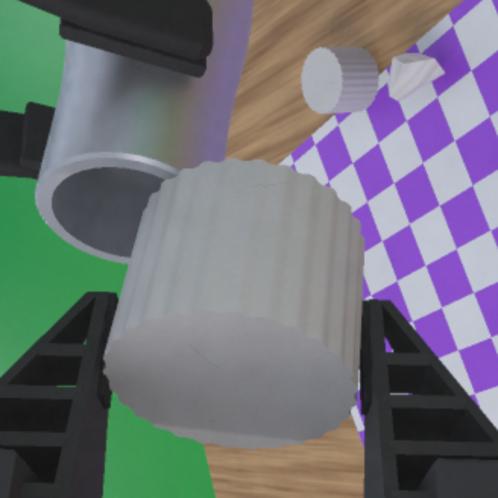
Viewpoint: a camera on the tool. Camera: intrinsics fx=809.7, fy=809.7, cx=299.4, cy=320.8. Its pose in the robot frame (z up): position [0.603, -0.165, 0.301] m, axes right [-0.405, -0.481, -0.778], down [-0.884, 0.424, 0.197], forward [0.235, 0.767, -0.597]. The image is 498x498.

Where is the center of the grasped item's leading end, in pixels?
(253, 243)
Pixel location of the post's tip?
(127, 216)
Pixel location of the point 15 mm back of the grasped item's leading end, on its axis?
(240, 326)
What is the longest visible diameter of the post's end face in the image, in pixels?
178
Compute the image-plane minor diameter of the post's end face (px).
103
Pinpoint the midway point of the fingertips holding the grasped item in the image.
(240, 304)
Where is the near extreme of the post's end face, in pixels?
(128, 159)
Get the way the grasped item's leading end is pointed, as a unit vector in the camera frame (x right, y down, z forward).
[0.08, -0.80, 0.60]
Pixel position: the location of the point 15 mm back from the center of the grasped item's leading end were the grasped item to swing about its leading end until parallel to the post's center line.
(246, 333)
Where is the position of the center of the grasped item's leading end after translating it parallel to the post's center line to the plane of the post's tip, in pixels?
(254, 230)
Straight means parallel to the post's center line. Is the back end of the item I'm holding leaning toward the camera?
Yes.
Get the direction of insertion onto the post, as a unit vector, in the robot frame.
[0.87, 0.00, -0.50]
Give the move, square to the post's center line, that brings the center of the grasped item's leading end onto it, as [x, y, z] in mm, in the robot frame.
[8.5, 6.4, 14.9]
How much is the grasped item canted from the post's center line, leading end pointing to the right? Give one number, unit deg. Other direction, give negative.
4
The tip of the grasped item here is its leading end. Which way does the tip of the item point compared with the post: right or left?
Right
